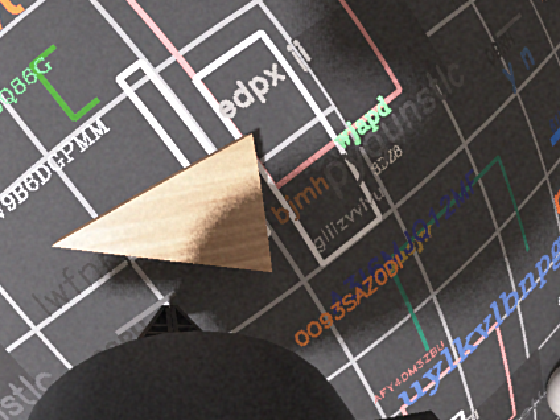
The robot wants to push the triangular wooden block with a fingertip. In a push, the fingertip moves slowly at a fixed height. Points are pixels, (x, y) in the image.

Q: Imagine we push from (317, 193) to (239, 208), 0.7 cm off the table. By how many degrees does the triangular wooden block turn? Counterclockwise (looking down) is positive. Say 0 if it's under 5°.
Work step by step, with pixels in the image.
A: In the image, it goes mostly left.
The center of mass is at (191, 215).
The push's line passes through the center of mass.
Pushing left, through the center of mass, slides it with almost no turn.
Answer: 0
